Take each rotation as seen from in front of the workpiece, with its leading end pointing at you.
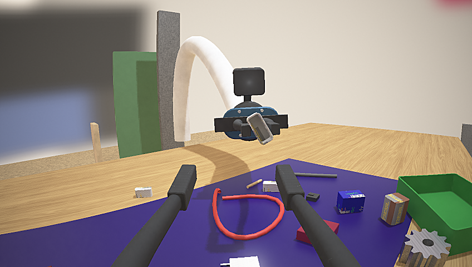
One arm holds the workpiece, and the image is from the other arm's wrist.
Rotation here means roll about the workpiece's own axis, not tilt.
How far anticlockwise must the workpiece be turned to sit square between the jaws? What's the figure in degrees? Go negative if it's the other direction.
-28
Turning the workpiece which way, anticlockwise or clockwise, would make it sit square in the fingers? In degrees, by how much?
clockwise, 28°
